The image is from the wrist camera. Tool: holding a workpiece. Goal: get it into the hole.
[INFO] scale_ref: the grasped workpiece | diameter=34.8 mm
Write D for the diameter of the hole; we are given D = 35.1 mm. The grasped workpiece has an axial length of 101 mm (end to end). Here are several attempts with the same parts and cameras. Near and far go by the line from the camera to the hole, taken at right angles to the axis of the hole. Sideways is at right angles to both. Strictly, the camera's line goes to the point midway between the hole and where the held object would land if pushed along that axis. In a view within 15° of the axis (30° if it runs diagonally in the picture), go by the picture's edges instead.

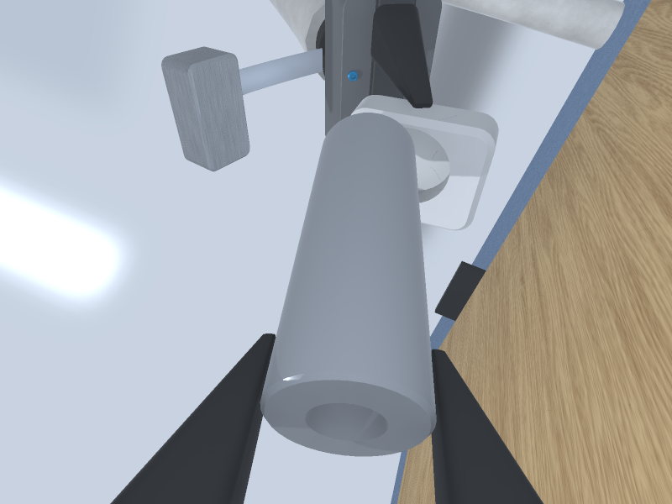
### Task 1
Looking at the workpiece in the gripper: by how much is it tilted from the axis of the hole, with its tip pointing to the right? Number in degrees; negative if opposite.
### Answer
-14
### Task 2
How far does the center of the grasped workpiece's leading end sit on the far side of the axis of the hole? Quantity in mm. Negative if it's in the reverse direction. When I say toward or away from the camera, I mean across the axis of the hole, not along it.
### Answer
-7
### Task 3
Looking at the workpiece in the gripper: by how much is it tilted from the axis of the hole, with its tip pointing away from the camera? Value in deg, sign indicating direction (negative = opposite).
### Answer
5
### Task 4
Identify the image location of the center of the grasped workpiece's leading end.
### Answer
(367, 157)
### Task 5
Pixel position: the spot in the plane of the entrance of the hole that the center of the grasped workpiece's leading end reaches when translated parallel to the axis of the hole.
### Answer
(380, 137)

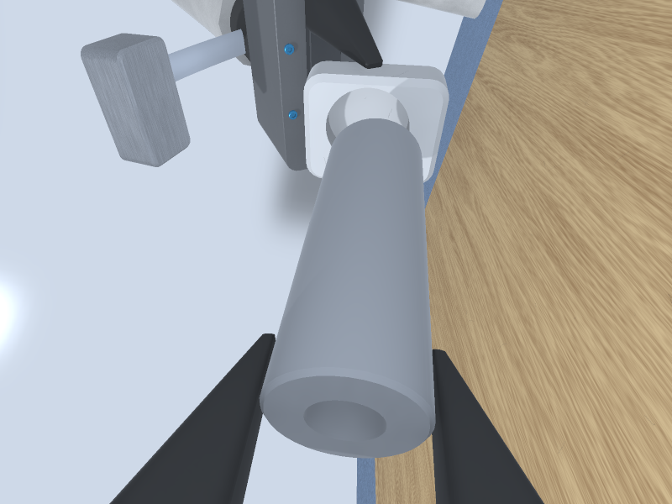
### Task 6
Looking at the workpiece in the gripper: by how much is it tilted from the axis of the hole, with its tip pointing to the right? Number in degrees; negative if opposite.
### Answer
2
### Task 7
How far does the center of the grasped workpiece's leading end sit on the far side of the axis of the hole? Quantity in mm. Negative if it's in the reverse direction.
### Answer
0
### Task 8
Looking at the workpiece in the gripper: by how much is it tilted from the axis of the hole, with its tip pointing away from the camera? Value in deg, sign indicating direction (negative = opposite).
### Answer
2
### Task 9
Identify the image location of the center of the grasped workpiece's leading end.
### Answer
(374, 162)
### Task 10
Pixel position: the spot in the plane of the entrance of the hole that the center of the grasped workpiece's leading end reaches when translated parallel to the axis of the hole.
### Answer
(376, 129)

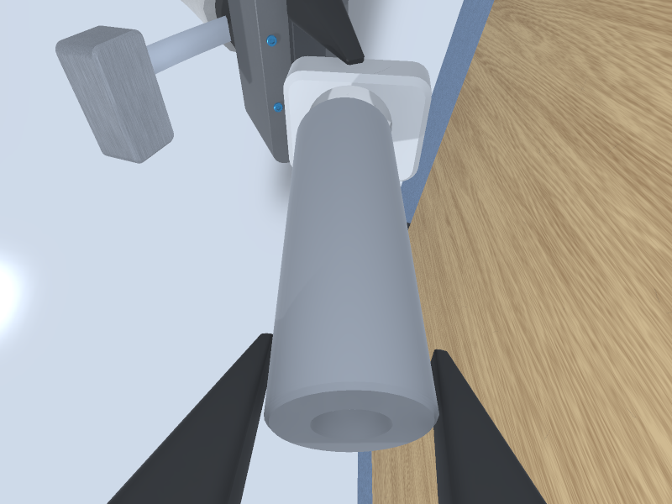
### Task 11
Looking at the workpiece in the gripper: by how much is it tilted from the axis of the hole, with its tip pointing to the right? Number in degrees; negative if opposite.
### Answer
-6
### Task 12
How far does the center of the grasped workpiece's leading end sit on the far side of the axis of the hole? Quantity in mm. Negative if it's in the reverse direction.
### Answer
-7
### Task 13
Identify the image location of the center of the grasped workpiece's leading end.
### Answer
(343, 142)
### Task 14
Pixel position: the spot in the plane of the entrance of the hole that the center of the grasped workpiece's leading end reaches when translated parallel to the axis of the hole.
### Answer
(348, 111)

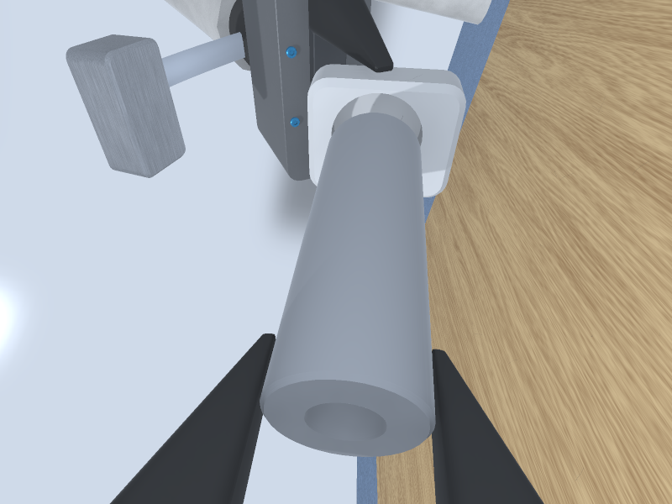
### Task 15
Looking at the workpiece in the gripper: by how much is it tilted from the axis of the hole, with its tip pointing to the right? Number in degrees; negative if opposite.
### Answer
1
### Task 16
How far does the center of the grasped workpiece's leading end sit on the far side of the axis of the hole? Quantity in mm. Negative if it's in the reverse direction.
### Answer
2
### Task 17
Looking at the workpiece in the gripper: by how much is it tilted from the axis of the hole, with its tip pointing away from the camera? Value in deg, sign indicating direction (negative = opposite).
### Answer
0
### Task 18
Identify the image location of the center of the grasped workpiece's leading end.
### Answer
(373, 157)
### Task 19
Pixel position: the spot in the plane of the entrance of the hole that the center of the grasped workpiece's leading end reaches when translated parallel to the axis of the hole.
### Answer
(374, 142)

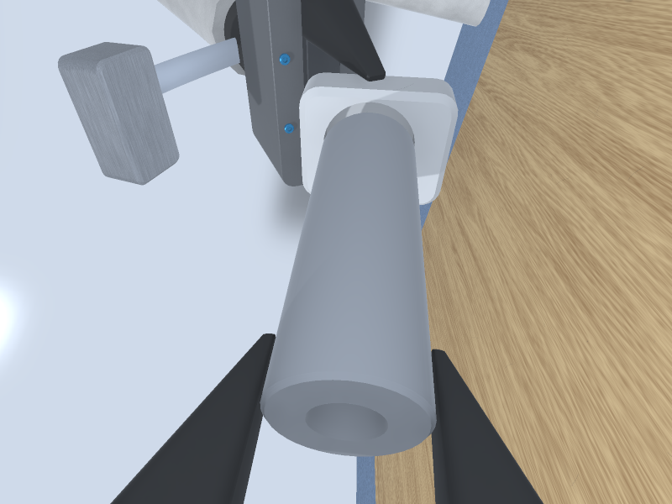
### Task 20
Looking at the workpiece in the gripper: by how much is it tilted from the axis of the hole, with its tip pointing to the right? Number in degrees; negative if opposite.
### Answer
0
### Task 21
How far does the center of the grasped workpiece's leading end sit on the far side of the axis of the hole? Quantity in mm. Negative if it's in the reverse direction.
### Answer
0
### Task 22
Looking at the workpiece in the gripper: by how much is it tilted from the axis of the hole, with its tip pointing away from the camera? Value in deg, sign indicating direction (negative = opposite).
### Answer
0
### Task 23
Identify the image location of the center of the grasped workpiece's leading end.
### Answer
(367, 157)
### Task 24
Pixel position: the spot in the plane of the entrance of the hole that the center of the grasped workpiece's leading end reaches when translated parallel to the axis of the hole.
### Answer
(368, 146)

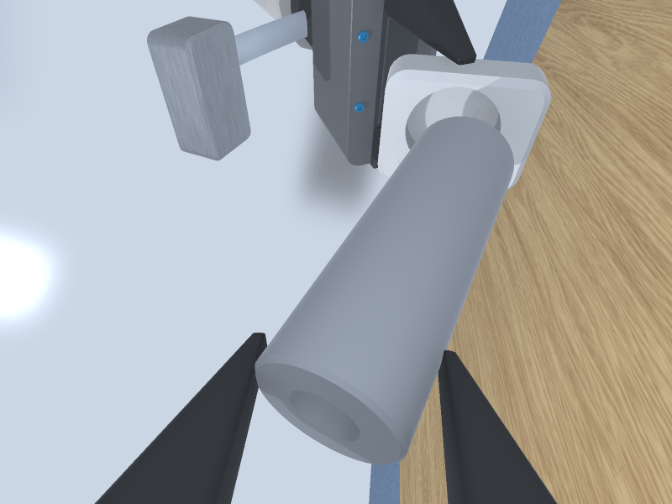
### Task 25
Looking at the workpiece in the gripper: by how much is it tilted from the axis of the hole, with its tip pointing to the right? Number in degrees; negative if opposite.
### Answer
17
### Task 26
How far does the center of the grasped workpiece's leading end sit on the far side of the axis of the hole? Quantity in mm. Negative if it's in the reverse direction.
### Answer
2
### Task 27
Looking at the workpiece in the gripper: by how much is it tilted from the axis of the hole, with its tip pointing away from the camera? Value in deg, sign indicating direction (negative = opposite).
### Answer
6
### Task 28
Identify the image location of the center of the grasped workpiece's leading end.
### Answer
(461, 163)
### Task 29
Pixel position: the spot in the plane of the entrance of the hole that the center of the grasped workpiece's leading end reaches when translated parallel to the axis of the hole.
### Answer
(459, 134)

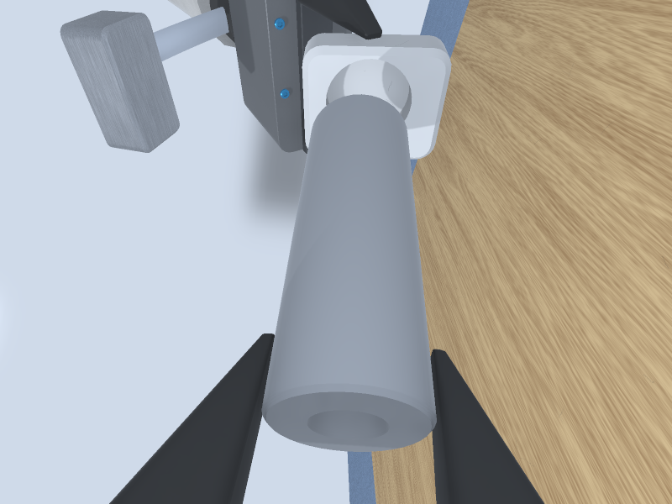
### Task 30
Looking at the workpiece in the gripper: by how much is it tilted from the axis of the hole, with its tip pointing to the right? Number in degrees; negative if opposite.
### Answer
2
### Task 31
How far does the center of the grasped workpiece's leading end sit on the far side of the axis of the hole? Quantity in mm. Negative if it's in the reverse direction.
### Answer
-1
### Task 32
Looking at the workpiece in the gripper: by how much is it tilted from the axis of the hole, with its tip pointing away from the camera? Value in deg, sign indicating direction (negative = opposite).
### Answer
-2
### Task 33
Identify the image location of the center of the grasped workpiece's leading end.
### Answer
(358, 140)
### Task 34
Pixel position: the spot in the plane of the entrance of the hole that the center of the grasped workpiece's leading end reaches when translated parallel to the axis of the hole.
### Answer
(357, 102)

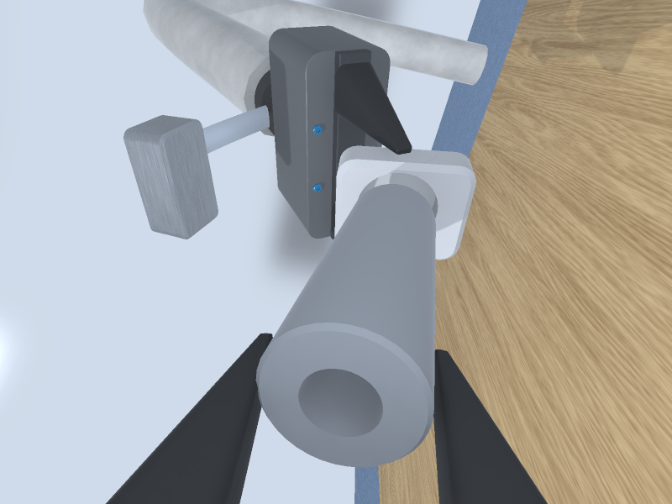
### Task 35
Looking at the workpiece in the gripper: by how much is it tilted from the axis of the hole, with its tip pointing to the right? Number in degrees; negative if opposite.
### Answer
6
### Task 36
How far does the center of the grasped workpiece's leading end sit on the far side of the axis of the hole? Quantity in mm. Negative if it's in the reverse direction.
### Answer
-1
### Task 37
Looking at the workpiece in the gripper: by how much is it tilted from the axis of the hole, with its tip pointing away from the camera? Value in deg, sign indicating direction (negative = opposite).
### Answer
15
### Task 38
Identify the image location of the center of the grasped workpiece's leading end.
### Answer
(391, 225)
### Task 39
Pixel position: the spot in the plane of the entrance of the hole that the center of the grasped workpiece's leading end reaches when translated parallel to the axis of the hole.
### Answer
(391, 206)
